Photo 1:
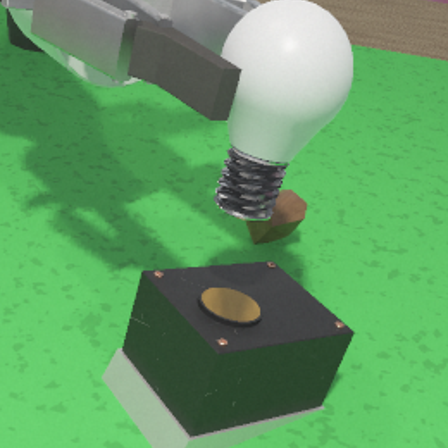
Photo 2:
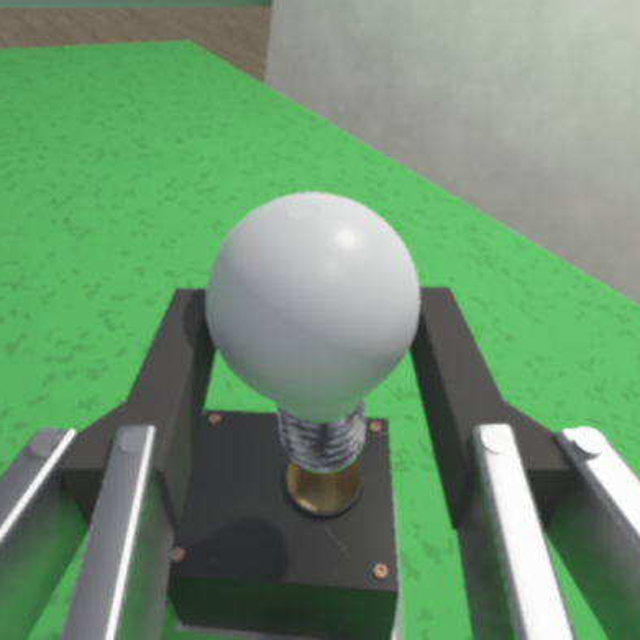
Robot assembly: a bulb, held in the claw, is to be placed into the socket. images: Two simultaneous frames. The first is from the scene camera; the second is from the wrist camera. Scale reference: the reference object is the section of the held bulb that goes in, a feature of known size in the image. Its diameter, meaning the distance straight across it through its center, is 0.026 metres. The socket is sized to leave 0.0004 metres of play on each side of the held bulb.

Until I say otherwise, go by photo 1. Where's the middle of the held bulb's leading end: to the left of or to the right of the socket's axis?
Left
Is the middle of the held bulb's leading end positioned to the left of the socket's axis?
Yes
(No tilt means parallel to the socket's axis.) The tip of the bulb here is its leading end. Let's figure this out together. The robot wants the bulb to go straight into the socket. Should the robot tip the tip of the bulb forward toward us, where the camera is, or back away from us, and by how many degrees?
Back away from us, 2.1 degrees.
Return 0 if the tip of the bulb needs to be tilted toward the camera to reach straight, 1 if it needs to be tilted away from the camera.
1
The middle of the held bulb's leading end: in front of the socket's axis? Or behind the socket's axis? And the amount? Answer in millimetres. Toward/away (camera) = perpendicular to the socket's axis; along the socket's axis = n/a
7.0 mm behind
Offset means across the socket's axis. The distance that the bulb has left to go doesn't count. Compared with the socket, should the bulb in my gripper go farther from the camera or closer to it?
It should go closer to the camera.
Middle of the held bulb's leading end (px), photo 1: [241, 208]
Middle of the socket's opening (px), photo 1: [231, 303]
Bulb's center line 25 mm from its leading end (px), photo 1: [260, 151]
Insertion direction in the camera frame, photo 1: [-0.25, 0.81, 0.54]
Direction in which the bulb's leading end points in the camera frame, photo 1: [-0.26, 0.82, 0.51]
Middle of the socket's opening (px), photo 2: [323, 474]
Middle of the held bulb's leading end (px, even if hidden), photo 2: [323, 435]
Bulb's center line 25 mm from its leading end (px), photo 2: [318, 382]
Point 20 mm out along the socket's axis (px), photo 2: [322, 442]
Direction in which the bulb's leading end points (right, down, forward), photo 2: [0.08, 0.81, 0.58]
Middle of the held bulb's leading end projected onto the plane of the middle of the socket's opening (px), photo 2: [325, 504]
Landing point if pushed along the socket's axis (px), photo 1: [215, 290]
